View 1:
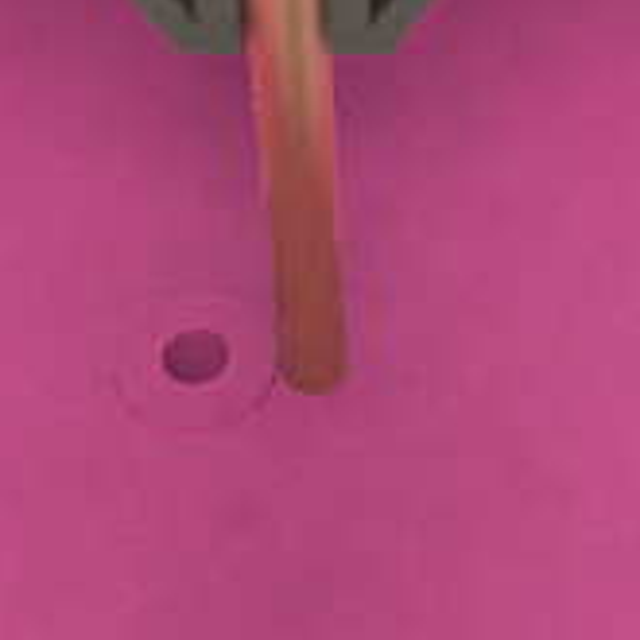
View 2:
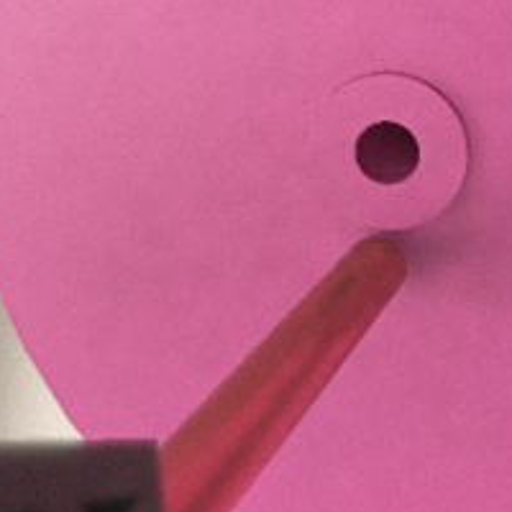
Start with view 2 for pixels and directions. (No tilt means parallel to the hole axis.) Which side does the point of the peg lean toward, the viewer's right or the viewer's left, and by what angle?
The viewer's right, 6°
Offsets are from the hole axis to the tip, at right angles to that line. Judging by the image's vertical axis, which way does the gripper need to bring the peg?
Up
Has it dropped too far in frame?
Yes
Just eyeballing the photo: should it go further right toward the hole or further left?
It should go further right.
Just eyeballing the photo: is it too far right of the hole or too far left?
It's too far left.
